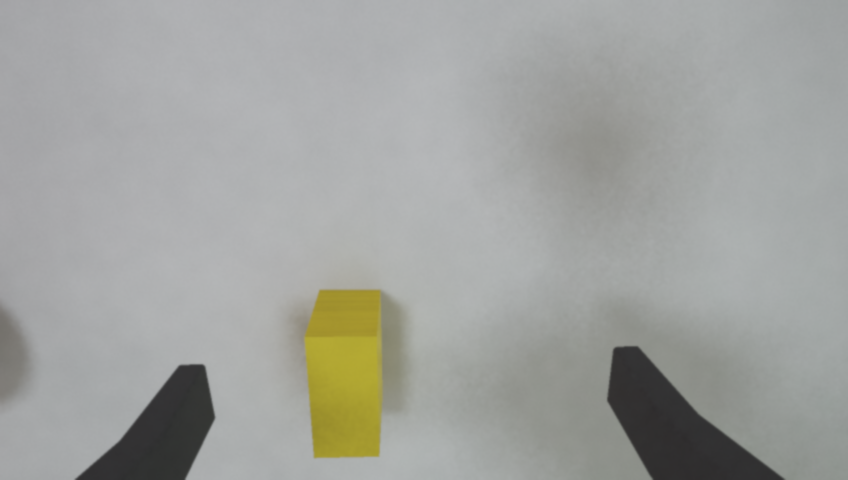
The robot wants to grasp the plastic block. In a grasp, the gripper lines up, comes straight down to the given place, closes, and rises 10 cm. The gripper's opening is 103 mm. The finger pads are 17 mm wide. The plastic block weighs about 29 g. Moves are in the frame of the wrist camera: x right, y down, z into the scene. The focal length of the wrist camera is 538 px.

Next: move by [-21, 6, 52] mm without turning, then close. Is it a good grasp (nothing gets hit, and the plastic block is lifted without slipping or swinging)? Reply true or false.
true

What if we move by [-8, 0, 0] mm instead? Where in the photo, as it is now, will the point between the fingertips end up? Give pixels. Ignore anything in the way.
[382, 384]

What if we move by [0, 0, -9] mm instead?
[411, 394]

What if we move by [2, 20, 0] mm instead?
[420, 459]

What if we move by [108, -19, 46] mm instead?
[730, 293]

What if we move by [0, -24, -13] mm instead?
[411, 298]

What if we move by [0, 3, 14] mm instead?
[413, 380]

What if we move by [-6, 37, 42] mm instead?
[396, 461]

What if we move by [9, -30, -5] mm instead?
[448, 267]
